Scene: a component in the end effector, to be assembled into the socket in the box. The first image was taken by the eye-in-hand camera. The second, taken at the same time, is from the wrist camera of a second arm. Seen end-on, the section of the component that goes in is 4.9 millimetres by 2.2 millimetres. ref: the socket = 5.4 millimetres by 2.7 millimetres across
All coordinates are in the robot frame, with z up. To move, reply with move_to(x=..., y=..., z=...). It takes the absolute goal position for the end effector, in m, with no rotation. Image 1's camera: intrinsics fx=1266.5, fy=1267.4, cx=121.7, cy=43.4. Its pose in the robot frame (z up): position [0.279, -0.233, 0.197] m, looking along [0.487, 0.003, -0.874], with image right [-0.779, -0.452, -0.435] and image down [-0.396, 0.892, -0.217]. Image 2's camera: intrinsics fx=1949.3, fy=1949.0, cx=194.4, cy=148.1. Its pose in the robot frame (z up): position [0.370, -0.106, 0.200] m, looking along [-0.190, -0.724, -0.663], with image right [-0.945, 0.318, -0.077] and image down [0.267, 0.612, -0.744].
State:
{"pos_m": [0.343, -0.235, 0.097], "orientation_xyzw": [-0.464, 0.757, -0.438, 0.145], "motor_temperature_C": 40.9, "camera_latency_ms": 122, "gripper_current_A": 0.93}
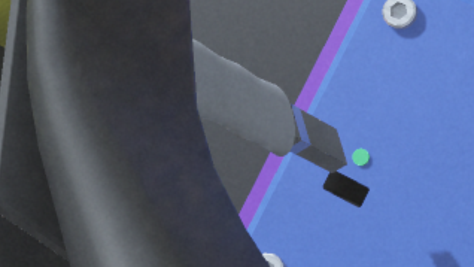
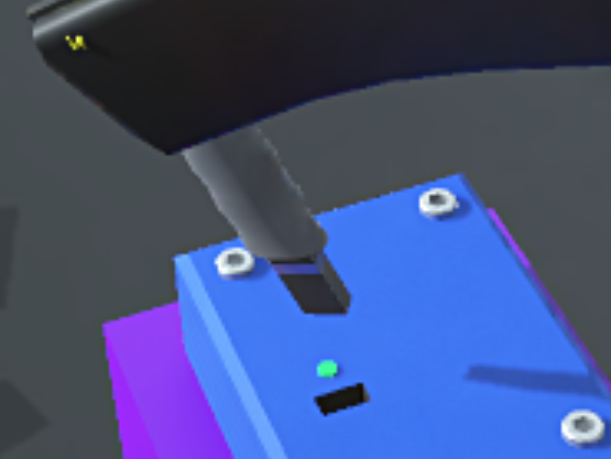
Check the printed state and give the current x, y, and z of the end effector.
[0.343, -0.235, 0.097]
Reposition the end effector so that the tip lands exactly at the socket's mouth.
move_to(x=0.343, y=-0.232, z=0.087)
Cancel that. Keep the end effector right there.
move_to(x=0.343, y=-0.235, z=0.097)
